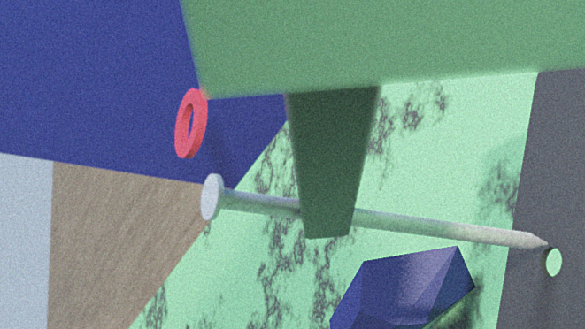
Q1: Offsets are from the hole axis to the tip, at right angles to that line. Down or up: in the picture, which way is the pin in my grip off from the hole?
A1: up
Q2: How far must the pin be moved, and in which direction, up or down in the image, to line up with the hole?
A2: 4 mm down
